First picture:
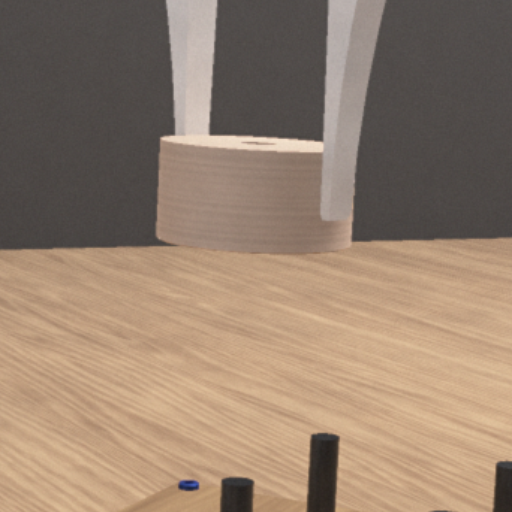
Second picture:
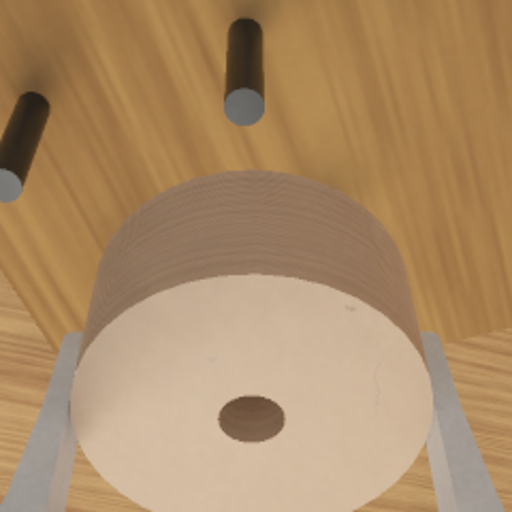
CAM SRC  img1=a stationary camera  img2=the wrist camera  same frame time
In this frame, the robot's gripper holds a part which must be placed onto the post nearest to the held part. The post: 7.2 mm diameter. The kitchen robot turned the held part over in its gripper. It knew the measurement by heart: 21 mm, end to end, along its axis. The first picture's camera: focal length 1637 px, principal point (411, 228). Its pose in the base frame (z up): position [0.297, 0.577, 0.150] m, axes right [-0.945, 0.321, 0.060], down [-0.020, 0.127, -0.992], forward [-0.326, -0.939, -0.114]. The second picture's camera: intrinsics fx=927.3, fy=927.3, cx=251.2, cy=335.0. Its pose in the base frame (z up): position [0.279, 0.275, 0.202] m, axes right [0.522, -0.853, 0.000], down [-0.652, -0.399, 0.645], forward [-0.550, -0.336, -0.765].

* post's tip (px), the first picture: (237, 481)
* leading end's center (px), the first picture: (254, 240)
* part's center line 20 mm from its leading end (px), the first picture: (258, 148)
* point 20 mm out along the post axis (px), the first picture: (242, 391)
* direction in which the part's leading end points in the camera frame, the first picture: [-0.06, 0.99, 0.11]
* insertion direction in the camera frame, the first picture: [-0.06, 0.99, 0.11]
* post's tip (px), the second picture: (244, 107)
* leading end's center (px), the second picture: (251, 306)
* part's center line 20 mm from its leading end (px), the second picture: (251, 412)
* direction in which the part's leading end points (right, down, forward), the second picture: [0.00, -0.65, 0.76]
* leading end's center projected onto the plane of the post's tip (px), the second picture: (251, 121)
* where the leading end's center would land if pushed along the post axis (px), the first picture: (242, 477)
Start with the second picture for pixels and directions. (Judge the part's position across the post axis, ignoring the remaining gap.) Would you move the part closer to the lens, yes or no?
Yes
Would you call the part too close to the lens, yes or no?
No
